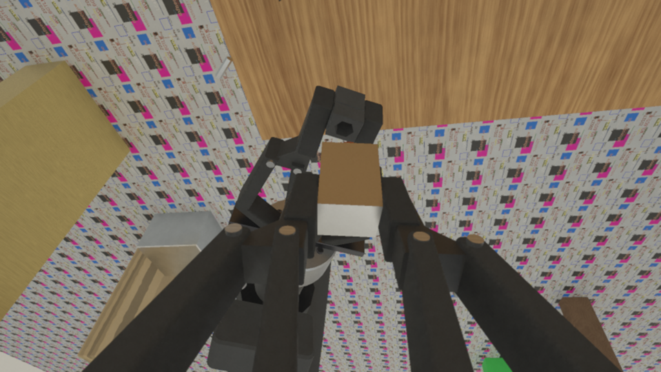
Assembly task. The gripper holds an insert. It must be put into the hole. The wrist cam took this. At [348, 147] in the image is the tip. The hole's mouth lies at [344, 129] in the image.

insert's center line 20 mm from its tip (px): [348, 181]
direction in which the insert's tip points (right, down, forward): [0.03, -0.76, 0.64]
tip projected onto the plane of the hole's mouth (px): [349, 130]
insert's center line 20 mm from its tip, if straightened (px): [345, 180]

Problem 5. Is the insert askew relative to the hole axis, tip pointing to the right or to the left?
left

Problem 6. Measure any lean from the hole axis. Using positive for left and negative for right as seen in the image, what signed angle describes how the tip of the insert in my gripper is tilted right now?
3°

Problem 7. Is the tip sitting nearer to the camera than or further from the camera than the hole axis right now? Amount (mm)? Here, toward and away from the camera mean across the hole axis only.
further, 1 mm

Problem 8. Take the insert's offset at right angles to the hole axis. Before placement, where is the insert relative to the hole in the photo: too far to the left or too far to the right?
It's too far to the right.

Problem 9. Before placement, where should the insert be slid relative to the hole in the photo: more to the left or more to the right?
It should be slid more to the left.

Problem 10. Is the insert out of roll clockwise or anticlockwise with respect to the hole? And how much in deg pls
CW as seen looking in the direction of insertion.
anticlockwise, 16°
